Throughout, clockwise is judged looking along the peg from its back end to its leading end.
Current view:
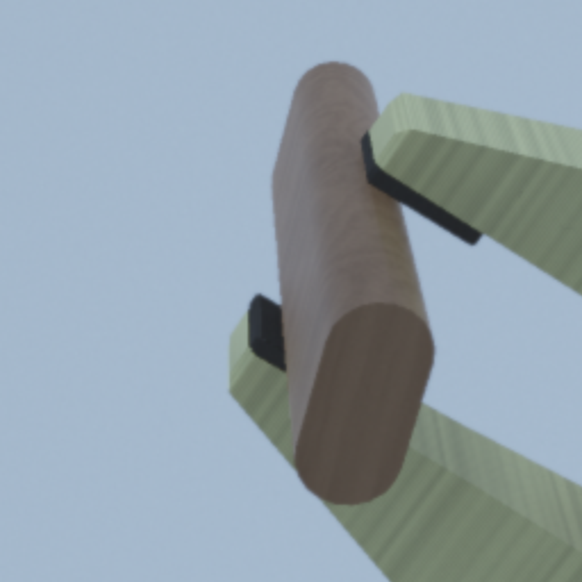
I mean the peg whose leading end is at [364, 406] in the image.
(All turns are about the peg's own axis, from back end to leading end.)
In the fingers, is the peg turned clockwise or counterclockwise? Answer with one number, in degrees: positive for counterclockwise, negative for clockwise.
-18
